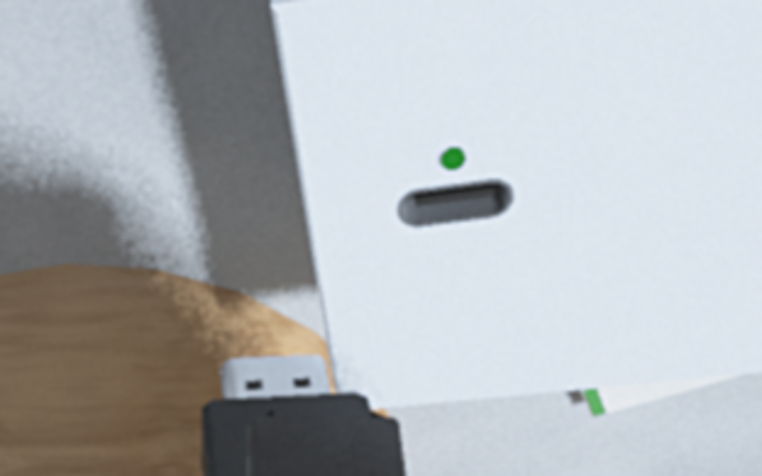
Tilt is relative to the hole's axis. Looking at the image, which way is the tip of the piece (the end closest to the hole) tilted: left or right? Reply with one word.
left
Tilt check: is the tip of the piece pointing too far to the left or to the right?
left
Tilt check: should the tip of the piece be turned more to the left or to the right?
right
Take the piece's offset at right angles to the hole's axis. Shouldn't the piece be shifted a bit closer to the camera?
Yes
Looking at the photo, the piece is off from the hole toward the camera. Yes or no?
No
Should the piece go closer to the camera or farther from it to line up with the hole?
Closer
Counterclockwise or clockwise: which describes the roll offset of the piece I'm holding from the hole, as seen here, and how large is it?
Clockwise, 12°.
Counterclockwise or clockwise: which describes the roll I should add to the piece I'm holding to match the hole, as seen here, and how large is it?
Counterclockwise, 12°.
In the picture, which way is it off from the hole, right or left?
left
